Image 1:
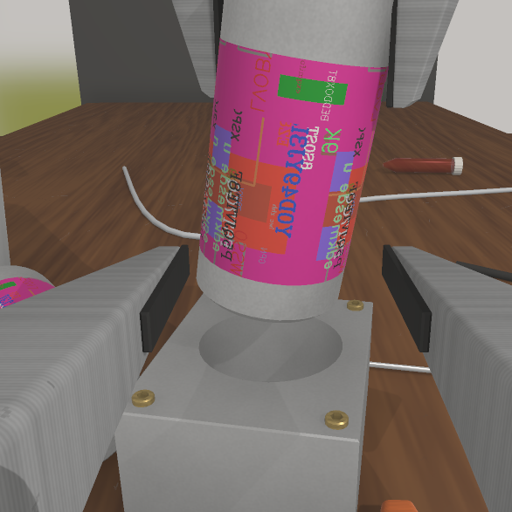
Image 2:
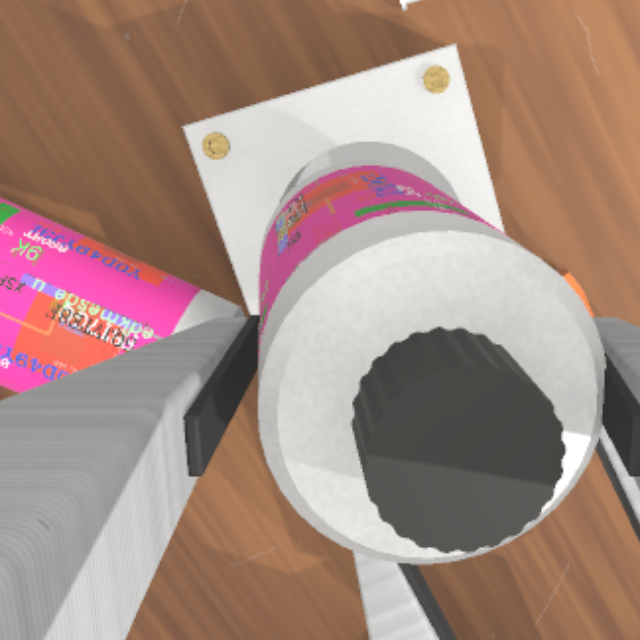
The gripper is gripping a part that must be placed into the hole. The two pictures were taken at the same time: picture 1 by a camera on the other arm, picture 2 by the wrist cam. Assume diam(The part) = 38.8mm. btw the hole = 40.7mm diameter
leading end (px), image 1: (267, 288)
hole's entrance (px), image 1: (270, 342)
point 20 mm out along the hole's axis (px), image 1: (270, 277)
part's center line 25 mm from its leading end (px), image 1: (280, 203)
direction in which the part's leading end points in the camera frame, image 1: [-0.15, 0.90, 0.42]
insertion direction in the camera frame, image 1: [0.00, 0.93, 0.36]
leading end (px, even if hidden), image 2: (363, 262)
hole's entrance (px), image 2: (370, 240)
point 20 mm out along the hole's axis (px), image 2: (365, 261)
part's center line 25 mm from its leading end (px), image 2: (379, 293)
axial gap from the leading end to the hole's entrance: 16.9 mm
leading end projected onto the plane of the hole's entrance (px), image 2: (367, 244)
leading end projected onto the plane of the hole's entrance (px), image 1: (267, 343)
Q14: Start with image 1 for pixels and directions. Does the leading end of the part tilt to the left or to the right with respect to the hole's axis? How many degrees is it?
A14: 9° left
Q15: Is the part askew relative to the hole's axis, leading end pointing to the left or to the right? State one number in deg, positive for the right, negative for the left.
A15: -9
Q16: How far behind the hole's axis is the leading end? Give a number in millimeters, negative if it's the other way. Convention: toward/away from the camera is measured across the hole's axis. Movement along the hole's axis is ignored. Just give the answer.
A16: -0.5
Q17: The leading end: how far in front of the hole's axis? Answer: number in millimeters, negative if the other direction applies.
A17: 0.5
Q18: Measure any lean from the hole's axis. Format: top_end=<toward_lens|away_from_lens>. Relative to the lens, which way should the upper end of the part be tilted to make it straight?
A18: top_end=away_from_lens
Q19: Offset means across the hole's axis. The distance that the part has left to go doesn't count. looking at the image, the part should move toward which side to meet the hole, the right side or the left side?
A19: the right side
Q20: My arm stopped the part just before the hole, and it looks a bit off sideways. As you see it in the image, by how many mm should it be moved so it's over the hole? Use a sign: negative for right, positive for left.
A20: -0.9 mm
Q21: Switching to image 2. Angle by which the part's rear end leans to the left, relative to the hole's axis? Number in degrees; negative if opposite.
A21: -10
